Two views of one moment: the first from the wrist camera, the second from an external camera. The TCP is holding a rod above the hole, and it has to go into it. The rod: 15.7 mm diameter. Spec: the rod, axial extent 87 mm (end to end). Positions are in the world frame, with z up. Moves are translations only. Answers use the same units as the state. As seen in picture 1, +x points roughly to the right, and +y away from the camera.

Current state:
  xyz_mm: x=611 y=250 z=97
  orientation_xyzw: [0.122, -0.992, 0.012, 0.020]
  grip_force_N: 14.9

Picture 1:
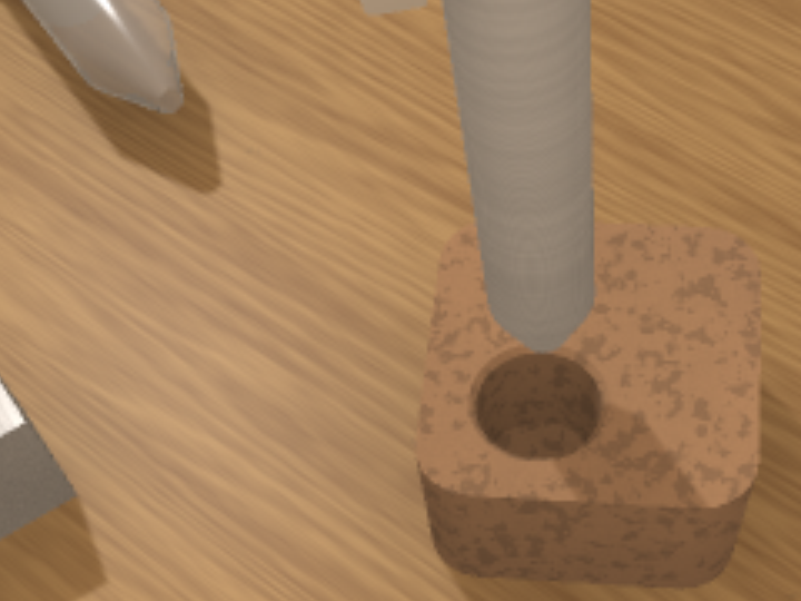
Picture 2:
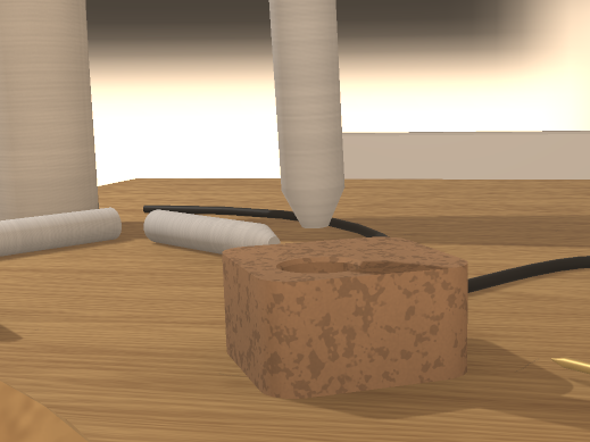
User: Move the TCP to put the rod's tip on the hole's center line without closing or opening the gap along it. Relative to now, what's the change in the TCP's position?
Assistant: x=-1 y=-6 z=0

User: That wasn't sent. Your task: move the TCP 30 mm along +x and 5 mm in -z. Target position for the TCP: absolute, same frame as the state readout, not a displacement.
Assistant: x=641 y=250 z=92
